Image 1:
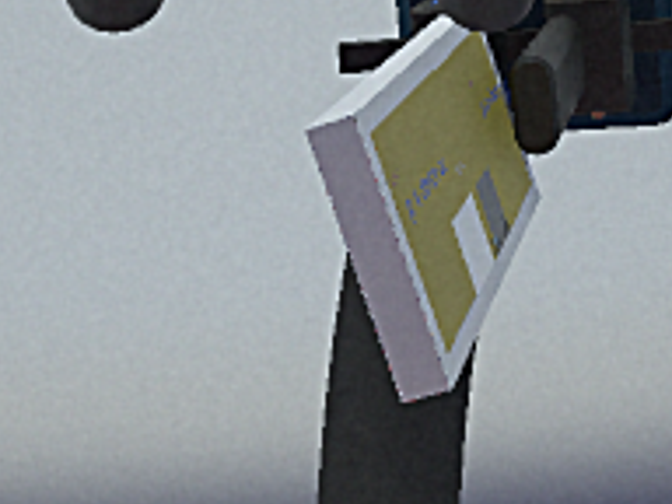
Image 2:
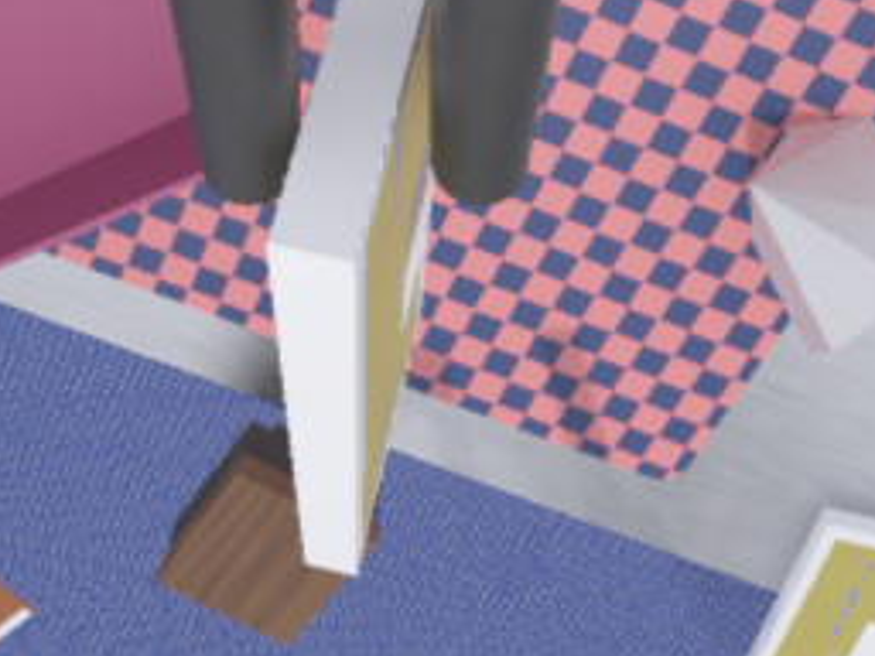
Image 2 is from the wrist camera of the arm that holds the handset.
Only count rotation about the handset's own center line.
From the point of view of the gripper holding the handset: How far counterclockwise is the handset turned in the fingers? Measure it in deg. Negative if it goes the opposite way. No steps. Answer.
-14

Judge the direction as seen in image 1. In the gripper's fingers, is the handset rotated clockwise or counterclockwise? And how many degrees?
14° counterclockwise

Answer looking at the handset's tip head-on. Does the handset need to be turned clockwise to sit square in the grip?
Yes
